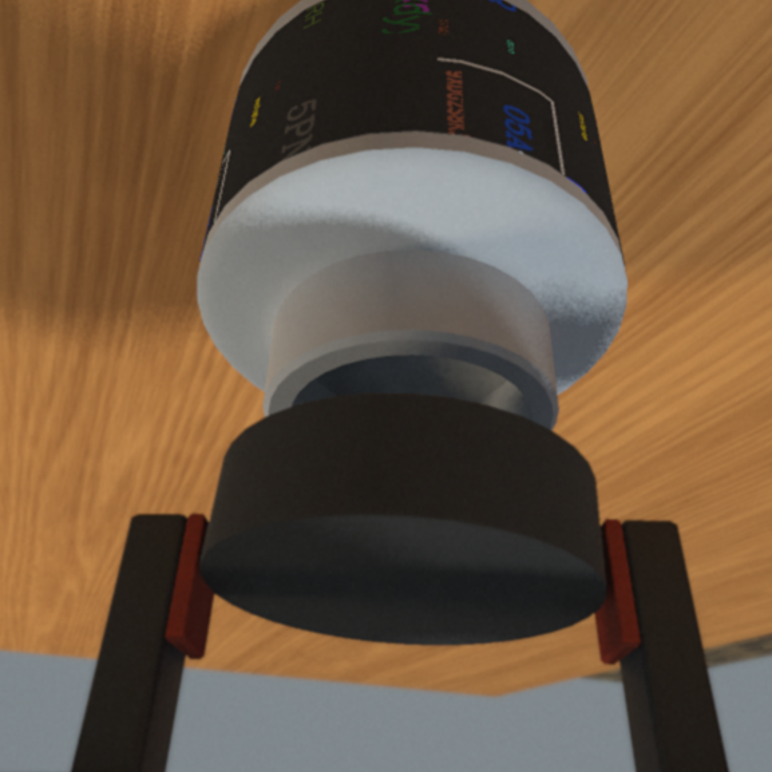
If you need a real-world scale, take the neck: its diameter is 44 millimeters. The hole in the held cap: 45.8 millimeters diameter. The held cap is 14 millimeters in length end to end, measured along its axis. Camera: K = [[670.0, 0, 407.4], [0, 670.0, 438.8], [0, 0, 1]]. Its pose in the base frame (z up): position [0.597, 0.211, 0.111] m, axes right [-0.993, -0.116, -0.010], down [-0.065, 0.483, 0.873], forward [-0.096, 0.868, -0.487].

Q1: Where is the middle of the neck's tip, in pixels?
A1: (410, 426)
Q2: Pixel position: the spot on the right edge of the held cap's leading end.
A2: (590, 504)
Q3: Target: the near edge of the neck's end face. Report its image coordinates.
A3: (411, 340)
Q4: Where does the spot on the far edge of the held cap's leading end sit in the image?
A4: (407, 559)
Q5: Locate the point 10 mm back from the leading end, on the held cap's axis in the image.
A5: (403, 564)
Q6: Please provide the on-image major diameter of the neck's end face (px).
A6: 284 px
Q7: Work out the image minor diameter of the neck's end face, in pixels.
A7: 145 px
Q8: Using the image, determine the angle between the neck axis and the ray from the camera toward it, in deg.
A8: 60°
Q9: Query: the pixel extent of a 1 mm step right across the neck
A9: 6.6
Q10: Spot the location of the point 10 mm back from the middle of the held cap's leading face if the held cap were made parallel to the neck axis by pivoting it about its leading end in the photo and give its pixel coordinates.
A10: (407, 564)
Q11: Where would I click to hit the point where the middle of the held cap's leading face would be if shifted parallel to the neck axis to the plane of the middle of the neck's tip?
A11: (408, 418)
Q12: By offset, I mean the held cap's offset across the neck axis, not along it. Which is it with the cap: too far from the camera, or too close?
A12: Too close to the camera, 2 mm.
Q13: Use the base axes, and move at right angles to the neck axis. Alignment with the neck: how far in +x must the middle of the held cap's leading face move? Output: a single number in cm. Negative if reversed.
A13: -0.1
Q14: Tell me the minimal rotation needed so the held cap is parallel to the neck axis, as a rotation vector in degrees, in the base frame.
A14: [-1, -3, 0]
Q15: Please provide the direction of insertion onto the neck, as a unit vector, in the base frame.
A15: [0.00, 0.00, -1.00]
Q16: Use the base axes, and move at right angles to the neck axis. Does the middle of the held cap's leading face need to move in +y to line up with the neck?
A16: yes
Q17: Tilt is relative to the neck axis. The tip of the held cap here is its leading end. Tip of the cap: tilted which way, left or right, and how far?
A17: 3° to the right
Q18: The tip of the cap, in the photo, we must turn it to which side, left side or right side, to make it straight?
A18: left
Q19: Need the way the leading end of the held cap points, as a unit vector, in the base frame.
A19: [-0.05, 0.02, -1.00]
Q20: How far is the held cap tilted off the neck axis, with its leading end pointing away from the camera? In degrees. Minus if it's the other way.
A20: 1
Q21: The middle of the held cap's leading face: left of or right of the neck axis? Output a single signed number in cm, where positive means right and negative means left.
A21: 0.0
